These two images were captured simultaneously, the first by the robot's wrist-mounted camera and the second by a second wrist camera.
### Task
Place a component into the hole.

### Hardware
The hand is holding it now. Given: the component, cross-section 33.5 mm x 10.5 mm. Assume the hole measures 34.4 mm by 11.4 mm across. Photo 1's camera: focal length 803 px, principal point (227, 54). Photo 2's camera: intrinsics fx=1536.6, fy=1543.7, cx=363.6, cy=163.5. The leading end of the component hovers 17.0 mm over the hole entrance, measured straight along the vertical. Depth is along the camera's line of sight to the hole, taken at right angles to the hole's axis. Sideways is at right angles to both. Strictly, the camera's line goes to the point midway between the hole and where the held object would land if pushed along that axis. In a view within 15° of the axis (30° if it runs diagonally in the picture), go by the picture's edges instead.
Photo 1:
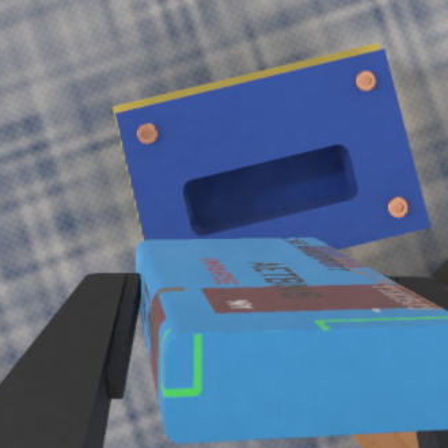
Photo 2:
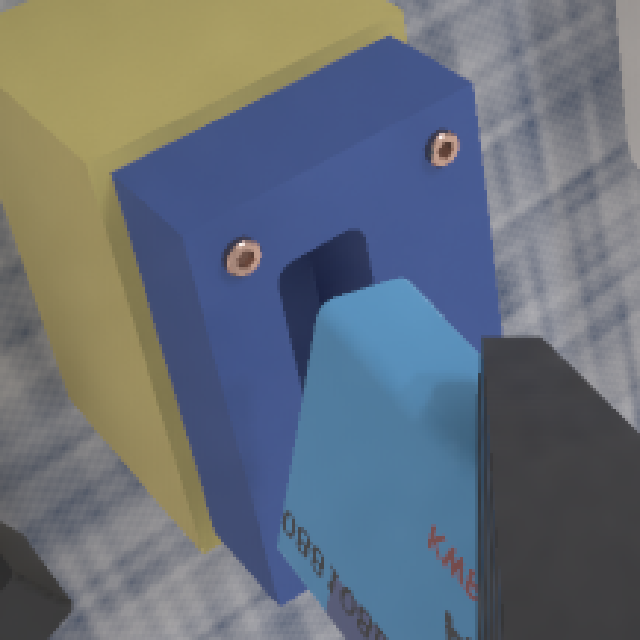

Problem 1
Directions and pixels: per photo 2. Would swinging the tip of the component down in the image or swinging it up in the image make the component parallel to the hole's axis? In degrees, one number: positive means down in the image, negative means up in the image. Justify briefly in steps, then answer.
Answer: Tip at (340, 420)
20 mm back along its center line: (462, 564)
If it were straight, that would be at (468, 538)
The difference has a component of 23.4 px down in the image
At about 11.41 px/mm, that's 23.4 / 11.41 = 2.1 mm
Its back end leans asin(2.1 / 20) = 6° that way, so its tip points up in the image
=> 6
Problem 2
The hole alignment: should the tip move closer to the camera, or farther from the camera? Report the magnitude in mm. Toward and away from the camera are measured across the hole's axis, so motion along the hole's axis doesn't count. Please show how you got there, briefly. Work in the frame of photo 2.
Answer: Tip at (340, 420), hole at (343, 365)
Gap along the axis ≈ 17.0 mm
Pushed straight in, it lands at (249, 336)
Its miss has a component of 89.6 px closer to the camera
Scale that way ≈ 6.3 px/mm
Offset = 89.6 / 6.3 = 14.2 mm
=> 14.2 mm farther
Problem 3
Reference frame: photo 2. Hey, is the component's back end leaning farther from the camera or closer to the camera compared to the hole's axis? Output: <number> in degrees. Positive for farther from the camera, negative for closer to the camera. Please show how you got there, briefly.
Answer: If it were straight, the component would be seen about 50° from end-on
It's seen about 57° from end-on
Its back end leans 57 - 50 = 7° farther from the camera, so its tip points closer to the camera
=> 7
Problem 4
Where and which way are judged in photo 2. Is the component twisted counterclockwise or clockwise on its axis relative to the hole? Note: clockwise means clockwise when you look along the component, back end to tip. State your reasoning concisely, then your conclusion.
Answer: Across its tip, its midline runs from (295, 437) to (384, 404)
Matched to the hole, that would run from (294, 446) to (384, 395)
So it's rolled about 14° clockwise
=> Clockwise
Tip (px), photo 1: (230, 268)
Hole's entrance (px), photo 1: (270, 189)
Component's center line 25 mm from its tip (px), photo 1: (257, 299)
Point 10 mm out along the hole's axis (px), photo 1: (273, 194)
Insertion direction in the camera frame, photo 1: [0.00, 0.09, 1.00]
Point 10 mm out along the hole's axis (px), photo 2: (396, 411)
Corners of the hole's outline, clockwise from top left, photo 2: (274, 270), (362, 221), (403, 448), (325, 498)
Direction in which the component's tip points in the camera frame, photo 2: [-0.56, -0.53, 0.64]
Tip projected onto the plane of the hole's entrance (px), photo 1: (229, 253)
